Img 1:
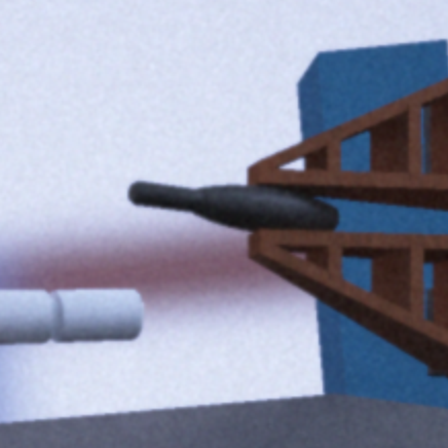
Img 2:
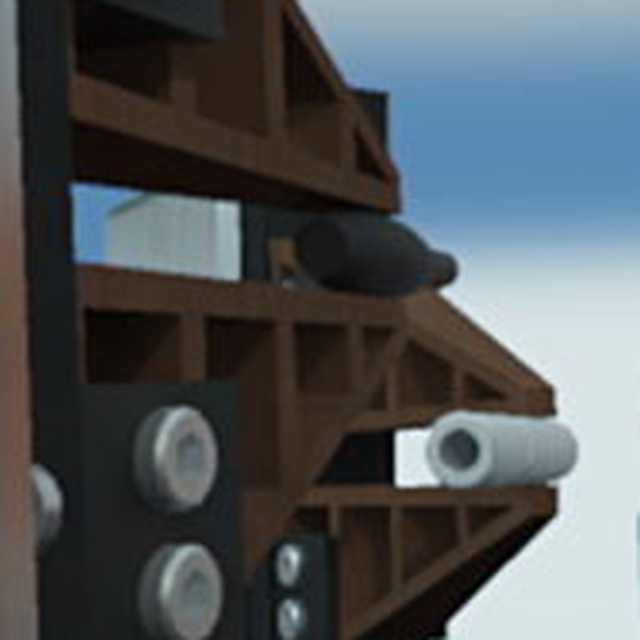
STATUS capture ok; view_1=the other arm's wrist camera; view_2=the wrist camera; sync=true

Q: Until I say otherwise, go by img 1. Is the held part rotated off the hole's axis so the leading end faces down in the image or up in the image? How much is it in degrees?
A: 5° up
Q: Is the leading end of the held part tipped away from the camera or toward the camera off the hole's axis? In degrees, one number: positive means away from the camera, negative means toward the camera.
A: -3
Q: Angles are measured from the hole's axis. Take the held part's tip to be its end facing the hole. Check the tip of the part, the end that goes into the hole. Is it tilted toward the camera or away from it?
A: Toward the camera
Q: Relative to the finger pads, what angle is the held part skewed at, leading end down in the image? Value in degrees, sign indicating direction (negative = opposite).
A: -1
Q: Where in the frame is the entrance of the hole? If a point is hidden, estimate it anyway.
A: [134, 315]
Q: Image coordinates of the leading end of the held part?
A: [131, 192]
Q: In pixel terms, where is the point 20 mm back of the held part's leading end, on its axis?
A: [236, 206]
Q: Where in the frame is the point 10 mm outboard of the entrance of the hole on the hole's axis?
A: [189, 313]
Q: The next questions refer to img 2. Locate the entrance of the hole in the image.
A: [459, 451]
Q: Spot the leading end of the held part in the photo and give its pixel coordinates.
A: [443, 270]
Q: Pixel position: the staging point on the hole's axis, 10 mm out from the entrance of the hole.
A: [428, 451]
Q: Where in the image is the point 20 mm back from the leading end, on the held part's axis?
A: [391, 261]
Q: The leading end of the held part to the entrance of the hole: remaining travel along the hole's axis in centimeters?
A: 0.03 cm
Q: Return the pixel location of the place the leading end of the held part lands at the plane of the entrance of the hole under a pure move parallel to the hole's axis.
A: [444, 271]
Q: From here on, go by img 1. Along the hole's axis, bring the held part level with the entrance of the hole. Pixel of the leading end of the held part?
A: [130, 192]
